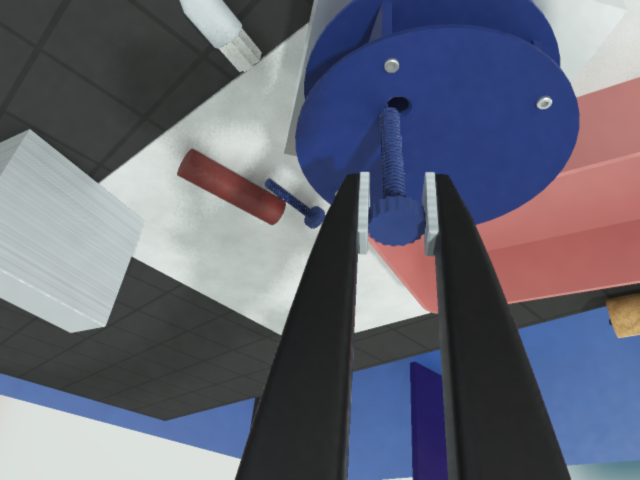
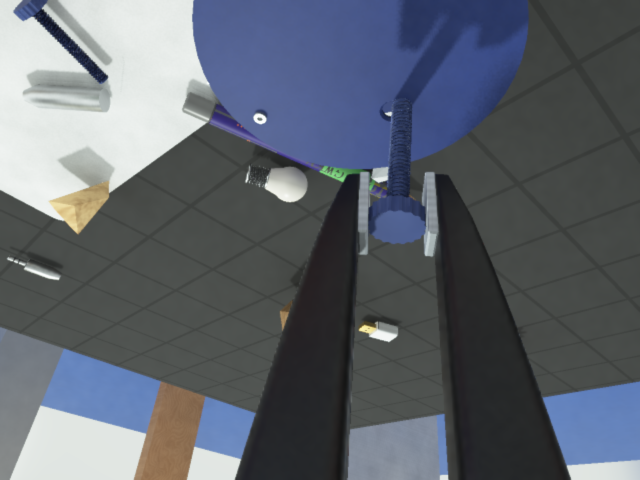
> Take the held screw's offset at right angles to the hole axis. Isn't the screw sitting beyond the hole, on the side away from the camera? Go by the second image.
No
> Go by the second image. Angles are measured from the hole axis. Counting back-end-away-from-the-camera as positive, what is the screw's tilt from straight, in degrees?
2 degrees
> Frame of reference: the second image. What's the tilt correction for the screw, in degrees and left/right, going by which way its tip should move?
2° left
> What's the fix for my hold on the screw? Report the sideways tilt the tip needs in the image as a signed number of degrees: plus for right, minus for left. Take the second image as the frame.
-2°
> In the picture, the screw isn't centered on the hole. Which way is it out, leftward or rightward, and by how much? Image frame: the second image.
Rightward, 3 mm
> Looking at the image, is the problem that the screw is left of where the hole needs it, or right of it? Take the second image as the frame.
It's right of it.
